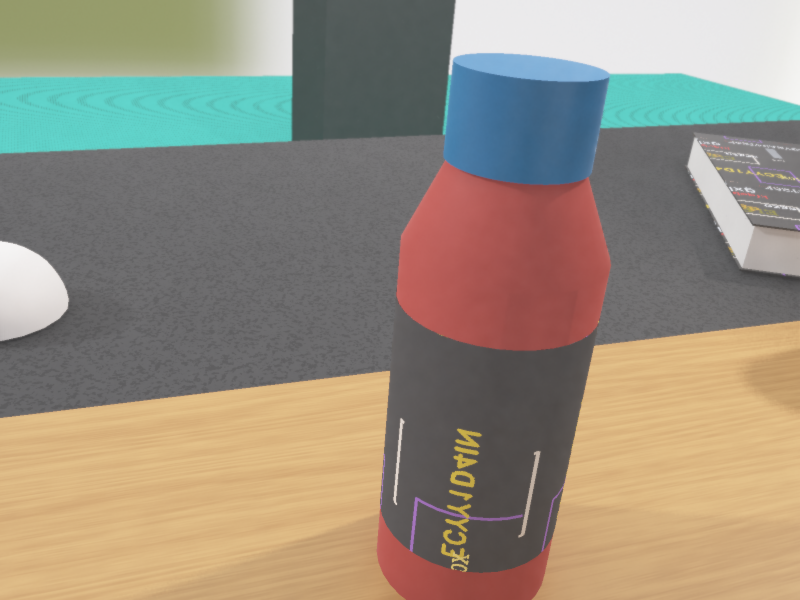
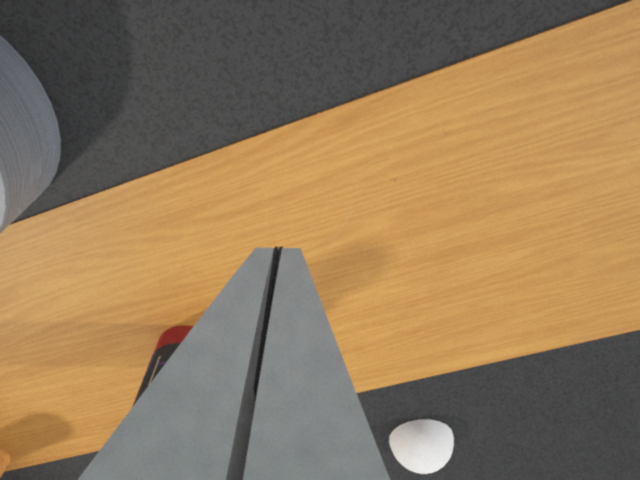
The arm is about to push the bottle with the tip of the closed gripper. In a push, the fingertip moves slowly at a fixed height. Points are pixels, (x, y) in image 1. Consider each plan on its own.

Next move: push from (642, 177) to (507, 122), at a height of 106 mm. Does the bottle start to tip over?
Yes

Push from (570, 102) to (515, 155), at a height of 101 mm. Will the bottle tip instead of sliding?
Yes.
